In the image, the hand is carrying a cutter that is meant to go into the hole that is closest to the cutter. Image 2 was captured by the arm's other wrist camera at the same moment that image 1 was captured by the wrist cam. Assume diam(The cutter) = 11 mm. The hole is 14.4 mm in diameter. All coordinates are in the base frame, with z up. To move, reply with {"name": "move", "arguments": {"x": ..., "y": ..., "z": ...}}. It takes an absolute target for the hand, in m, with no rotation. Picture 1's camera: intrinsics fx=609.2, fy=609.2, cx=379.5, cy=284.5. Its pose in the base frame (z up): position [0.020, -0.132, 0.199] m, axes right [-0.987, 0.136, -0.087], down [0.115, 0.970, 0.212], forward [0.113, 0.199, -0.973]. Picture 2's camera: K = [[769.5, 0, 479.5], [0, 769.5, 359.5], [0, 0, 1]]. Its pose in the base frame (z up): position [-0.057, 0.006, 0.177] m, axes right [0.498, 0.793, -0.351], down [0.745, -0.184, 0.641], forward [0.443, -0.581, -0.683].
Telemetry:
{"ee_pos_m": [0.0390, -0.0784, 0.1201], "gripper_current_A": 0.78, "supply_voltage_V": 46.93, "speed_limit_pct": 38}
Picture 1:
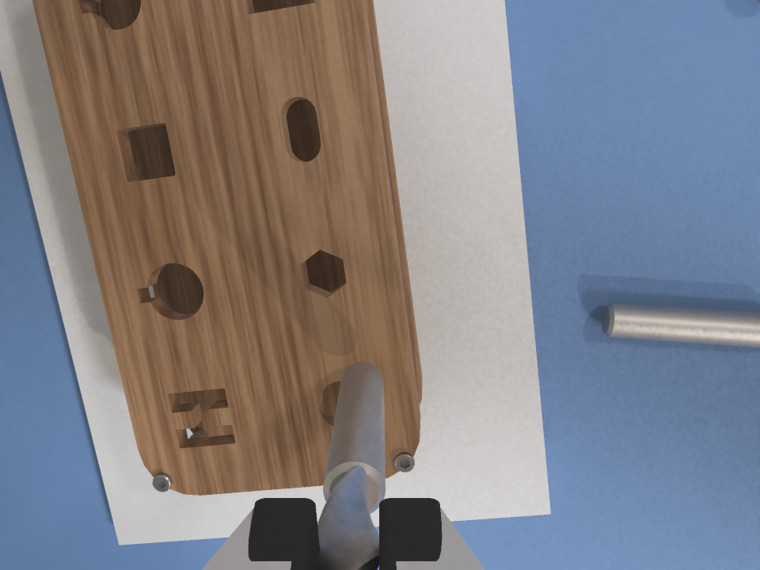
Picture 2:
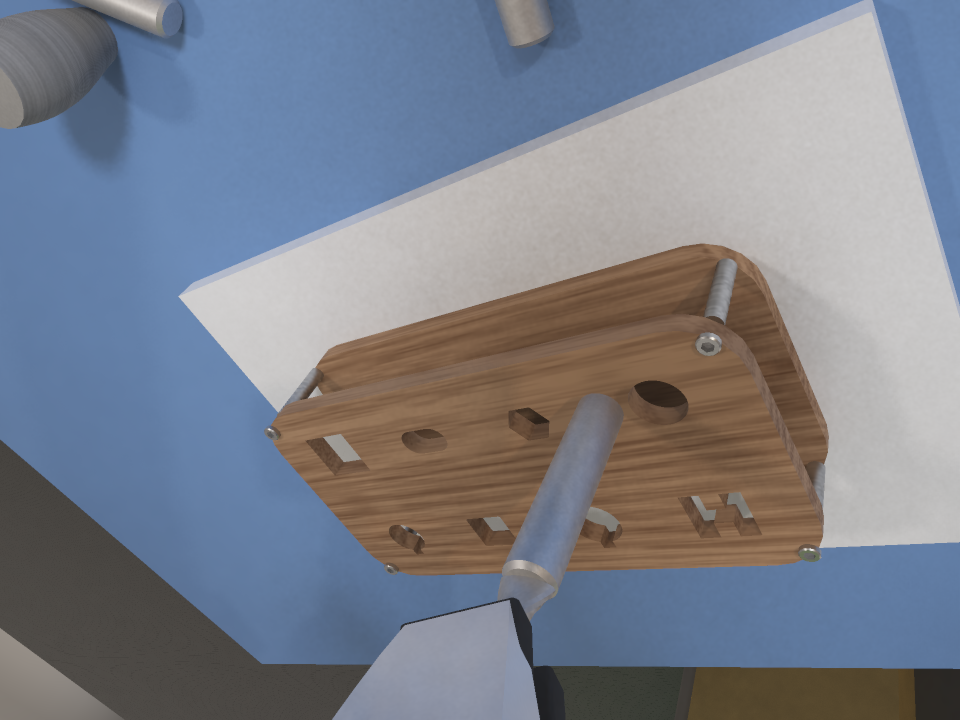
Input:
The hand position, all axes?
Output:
[0.0390, -0.0784, 0.1201]
